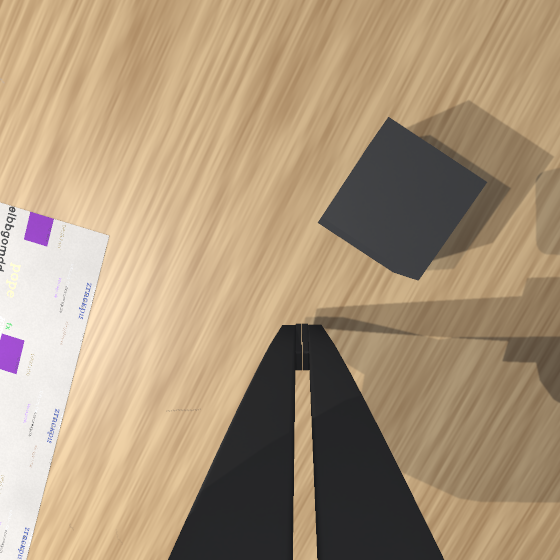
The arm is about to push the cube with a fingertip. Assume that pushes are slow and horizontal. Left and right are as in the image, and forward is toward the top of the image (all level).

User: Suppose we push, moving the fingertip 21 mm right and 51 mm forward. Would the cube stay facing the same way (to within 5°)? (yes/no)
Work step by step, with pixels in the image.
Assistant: The push goes from (301, 331) to (360, 194).
In the image, it goes mostly up.
The center of mass is at (391, 205). Projected to the push's height, it's at (387, 206).
The push's line passes left of the center of mass.
Pushing up, left of the center of mass, turns it clockwise.
Answer: no
